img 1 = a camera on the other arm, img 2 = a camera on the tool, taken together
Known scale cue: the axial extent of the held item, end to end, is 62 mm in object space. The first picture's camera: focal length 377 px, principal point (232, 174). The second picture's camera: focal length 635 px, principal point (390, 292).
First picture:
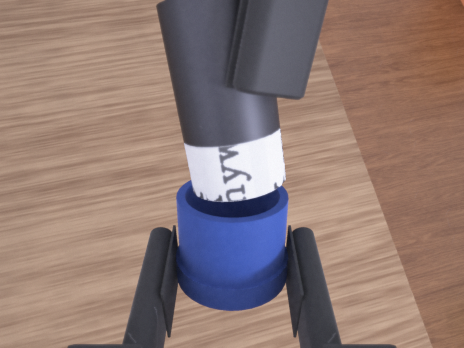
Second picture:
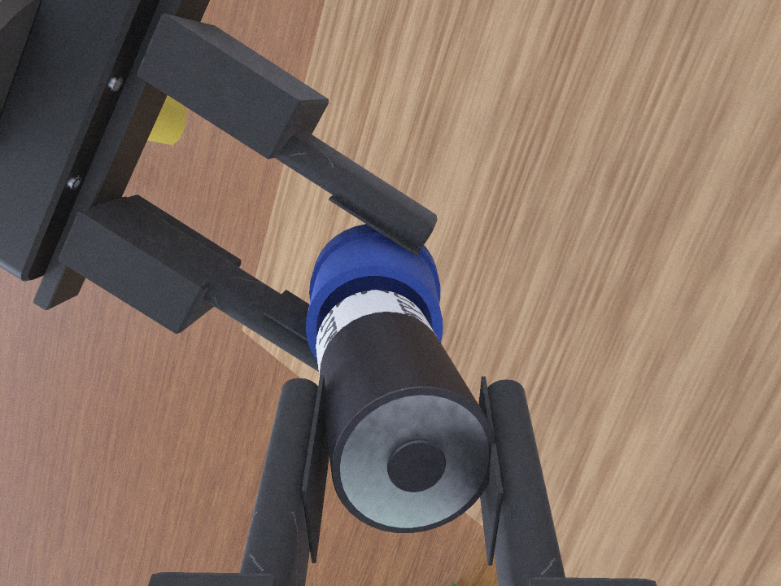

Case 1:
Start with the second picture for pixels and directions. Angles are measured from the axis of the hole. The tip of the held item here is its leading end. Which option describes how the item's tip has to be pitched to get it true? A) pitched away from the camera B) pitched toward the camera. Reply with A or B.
B

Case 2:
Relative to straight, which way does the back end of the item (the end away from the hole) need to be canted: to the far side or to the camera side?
Far side

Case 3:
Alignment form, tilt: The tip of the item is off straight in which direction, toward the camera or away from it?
The tip is off straight by 5.9° away from the camera.

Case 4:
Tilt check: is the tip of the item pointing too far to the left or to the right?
left

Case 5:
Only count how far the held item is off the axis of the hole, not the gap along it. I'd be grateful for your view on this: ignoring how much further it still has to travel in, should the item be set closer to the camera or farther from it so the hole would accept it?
closer
